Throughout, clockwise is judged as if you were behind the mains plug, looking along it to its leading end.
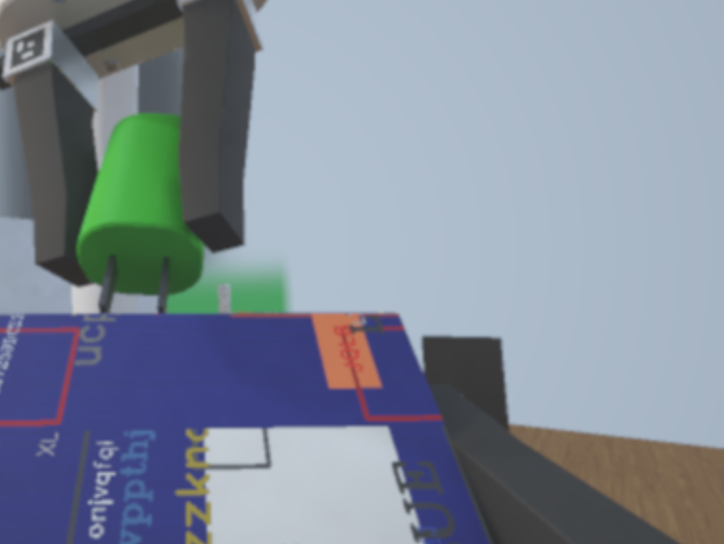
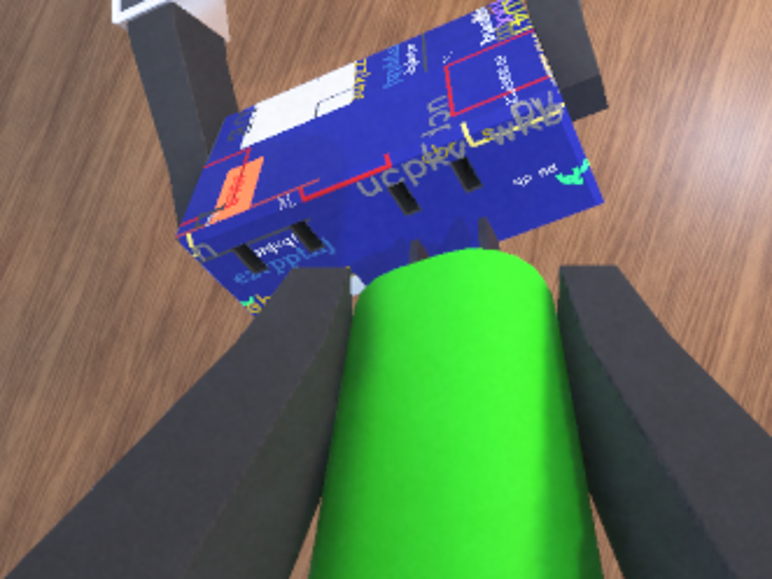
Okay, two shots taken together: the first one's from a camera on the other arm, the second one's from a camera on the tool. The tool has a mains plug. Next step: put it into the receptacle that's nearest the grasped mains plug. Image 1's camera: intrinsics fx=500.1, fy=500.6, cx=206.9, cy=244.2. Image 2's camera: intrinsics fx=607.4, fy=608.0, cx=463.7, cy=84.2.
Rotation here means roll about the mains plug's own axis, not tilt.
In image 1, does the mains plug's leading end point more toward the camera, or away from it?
Toward
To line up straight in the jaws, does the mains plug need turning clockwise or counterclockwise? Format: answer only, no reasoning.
Clockwise
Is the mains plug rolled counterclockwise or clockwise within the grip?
Counterclockwise
